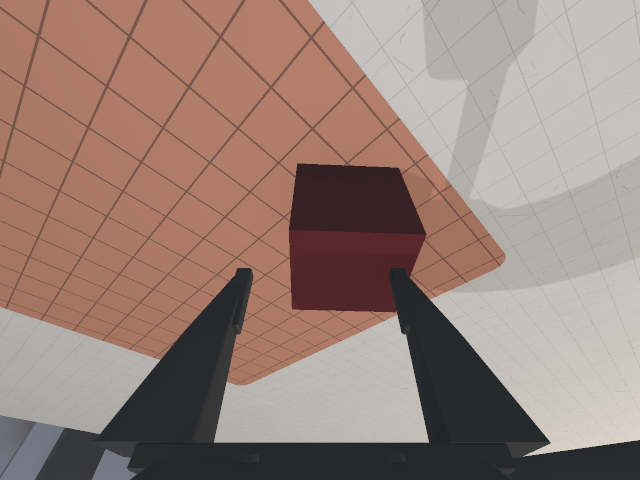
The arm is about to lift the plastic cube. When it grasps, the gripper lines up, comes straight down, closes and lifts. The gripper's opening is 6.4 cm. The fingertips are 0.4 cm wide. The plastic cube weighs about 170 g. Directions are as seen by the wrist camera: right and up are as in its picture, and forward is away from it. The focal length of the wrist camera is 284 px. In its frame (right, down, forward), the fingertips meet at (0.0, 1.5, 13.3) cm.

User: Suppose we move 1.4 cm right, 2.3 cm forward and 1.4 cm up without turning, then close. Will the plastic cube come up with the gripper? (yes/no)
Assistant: yes

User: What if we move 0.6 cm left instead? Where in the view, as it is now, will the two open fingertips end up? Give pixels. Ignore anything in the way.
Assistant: (239, 272) and (375, 272)

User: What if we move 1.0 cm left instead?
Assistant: (230, 272) and (367, 272)

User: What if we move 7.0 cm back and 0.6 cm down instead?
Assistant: (178, 336) and (466, 336)
